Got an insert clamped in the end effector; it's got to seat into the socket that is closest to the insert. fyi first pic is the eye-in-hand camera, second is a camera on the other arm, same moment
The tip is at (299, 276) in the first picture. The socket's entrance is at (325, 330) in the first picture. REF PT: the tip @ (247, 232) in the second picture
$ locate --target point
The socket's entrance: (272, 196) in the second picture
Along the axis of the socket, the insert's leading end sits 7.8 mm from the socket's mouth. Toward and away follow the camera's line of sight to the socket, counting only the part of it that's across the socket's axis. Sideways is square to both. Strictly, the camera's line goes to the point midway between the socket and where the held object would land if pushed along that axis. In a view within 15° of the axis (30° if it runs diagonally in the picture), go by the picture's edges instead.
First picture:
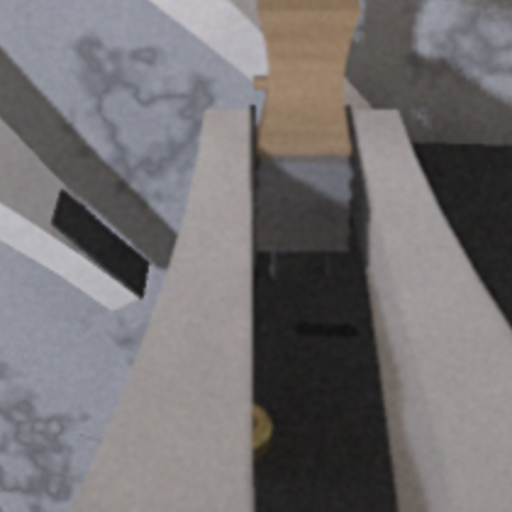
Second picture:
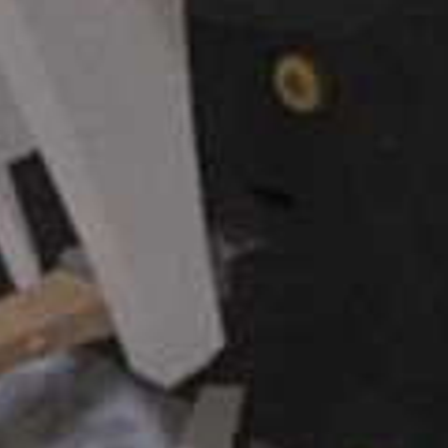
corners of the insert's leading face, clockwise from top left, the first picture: (271, 271), (326, 271), (327, 280), (271, 280)
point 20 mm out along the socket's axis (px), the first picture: (328, 190)
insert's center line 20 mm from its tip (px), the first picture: (303, 150)
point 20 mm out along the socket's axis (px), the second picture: (145, 277)
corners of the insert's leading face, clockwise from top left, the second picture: (226, 220), (267, 232), (268, 244), (227, 232)
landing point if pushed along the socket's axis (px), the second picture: (292, 202)
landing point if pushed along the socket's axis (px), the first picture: (298, 329)

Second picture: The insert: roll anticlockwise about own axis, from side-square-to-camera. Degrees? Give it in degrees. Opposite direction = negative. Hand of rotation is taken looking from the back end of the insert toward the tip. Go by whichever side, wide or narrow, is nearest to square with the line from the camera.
-26

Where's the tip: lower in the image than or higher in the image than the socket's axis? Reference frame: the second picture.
lower

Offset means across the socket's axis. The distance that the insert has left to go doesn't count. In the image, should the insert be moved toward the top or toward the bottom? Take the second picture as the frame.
Top

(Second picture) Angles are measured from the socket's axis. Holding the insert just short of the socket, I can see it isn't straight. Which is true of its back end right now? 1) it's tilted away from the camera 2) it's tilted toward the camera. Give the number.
2

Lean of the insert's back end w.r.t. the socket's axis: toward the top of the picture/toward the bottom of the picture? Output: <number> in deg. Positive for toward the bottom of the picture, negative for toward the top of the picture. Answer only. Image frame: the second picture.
-8

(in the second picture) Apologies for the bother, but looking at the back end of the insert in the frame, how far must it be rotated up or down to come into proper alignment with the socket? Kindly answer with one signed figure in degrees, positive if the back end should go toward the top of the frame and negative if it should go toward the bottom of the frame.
-8°

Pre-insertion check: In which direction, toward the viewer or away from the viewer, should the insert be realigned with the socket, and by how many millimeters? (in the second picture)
Away from the viewer, 2.9 mm

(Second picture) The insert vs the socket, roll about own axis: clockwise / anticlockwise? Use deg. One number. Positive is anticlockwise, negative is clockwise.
4

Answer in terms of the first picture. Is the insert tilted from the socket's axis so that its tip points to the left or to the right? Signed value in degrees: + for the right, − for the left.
-1
